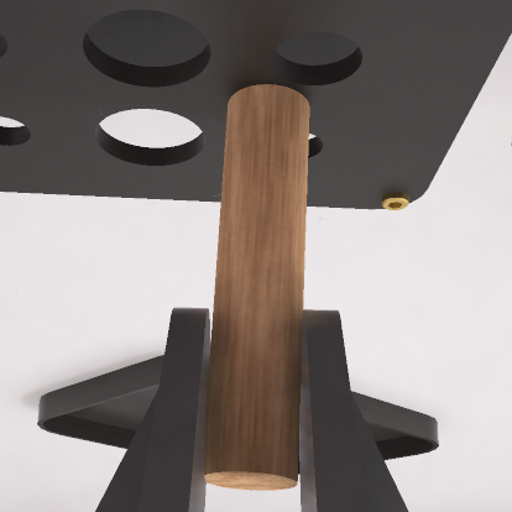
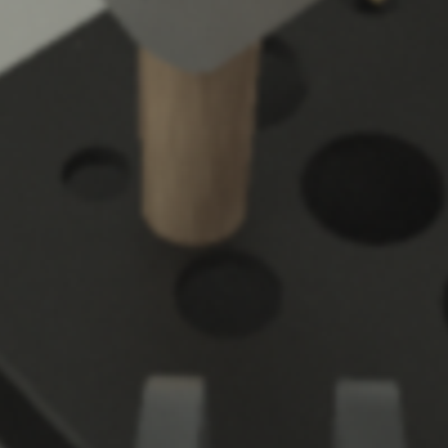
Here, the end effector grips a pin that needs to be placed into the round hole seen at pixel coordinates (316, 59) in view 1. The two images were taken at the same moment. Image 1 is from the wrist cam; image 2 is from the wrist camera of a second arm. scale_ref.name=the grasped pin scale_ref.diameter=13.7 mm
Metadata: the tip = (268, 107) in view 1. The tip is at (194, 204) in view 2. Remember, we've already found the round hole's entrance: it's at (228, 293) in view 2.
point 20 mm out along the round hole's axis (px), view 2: (231, 195)
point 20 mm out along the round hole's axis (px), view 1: (318, 173)
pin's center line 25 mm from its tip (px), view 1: (261, 243)
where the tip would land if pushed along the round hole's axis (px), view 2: (194, 206)
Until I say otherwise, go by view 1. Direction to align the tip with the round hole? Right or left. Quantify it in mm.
7.7 mm right
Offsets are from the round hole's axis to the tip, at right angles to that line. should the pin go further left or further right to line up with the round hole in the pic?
further right
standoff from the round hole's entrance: 0.4 mm
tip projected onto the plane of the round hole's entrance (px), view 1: (268, 105)
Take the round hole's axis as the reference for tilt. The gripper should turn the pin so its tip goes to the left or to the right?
So the tip goes to the left.
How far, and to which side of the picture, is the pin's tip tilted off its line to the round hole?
2.1° to the right
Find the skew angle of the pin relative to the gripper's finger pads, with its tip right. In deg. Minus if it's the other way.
2.1
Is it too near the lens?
No
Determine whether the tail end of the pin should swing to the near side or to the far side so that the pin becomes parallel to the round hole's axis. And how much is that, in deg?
0.1 degrees to the far side
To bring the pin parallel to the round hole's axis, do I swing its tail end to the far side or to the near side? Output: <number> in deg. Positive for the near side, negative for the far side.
-0.1
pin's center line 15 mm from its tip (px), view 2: (197, 126)
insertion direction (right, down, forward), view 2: [-0.01, 0.56, 0.83]
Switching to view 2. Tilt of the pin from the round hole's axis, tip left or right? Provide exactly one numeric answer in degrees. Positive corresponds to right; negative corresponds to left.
-1.4
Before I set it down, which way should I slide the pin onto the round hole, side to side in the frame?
Right
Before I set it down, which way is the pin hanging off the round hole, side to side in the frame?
Left
